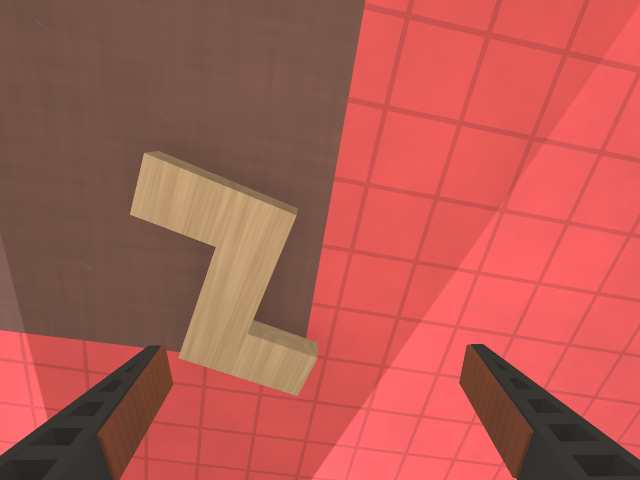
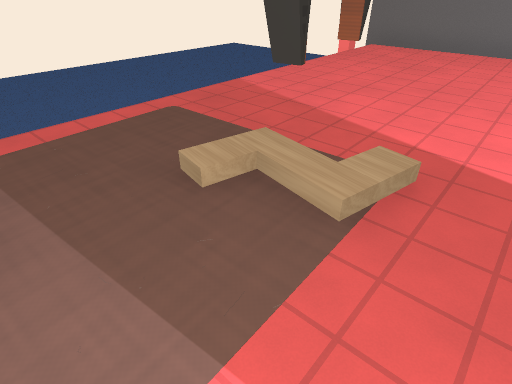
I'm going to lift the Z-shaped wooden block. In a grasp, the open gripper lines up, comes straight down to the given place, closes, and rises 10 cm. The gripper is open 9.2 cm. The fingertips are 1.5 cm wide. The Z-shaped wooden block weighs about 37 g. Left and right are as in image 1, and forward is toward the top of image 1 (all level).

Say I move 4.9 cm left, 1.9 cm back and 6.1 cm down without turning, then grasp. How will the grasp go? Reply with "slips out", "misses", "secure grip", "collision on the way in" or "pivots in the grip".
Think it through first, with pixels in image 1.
Open fingertips: [134, 310] and [311, 310]
Their height above the table: 0.5 cm
Way in: clear.
The fingers overlap it by 0.8 cm from their tips.
Width at the pads: 3.6 cm
Once gripped, the pads press on it about 15° from head-on.
Weight: about 37 g
Center of mass: [235, 286], 1.6 cm horizontally from the middle of where it's gripped
The pads can hold that.
Answer: secure grip

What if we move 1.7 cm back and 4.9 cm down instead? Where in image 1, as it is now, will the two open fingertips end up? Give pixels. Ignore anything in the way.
[221, 319] and [411, 318]
